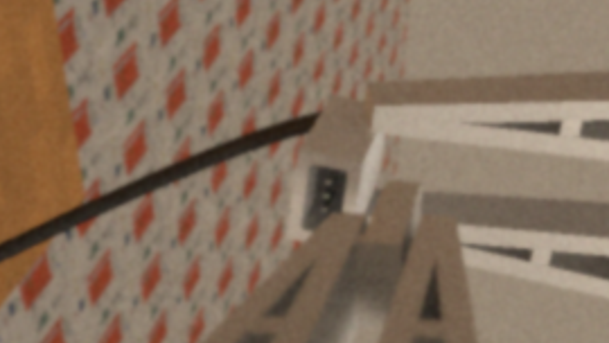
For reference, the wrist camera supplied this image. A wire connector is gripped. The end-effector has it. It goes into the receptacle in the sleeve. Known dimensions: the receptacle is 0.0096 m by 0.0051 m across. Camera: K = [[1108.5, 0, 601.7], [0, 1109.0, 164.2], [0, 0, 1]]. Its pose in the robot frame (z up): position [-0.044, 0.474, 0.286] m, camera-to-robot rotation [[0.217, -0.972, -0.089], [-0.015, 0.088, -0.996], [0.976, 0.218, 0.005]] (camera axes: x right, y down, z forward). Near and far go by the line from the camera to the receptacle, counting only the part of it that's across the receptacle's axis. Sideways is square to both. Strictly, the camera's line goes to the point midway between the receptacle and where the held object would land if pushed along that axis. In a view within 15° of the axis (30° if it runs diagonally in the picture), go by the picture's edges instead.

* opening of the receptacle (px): [323, 200]
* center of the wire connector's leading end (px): [402, 213]
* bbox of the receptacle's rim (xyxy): [299, 163, 348, 236]
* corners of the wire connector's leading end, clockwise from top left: [386, 178], [422, 181], [419, 246], [383, 244]
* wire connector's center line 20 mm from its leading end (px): [377, 285]
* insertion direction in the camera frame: [-0.03, -0.37, 0.93]
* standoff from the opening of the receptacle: 6 mm
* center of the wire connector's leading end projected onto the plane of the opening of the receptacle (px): [409, 194]

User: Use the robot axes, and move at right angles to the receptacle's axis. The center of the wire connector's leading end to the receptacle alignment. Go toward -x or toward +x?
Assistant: -x

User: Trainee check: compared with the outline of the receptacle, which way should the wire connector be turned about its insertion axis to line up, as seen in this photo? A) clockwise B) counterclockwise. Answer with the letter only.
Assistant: A

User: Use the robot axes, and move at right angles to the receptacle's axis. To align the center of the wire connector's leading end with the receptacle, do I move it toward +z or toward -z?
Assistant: -z

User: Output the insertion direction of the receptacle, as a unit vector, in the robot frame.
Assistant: [0.27, -0.96, -0.10]

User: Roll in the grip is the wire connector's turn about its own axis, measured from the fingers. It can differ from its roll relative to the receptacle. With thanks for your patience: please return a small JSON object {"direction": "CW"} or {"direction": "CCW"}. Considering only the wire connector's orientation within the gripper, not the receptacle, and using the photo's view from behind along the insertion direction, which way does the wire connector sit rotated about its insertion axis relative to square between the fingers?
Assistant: {"direction": "CW"}

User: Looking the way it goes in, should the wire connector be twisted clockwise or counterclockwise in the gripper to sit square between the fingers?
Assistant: It should be twisted counterclockwise in the gripper.

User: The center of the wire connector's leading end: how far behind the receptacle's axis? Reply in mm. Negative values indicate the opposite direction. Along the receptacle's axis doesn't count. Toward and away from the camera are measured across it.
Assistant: -5

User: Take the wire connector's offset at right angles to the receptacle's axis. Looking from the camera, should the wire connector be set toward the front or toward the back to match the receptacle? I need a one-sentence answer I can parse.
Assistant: It should be set toward the back.

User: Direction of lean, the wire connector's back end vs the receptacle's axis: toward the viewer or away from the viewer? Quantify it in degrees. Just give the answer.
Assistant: toward, 0.8°

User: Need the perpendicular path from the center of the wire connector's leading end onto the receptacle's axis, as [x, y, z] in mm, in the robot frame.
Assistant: [-3.2, 0.3, -10.8]

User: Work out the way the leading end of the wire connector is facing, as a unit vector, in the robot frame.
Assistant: [0.25, -0.96, -0.10]
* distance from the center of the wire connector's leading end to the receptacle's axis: 11 mm
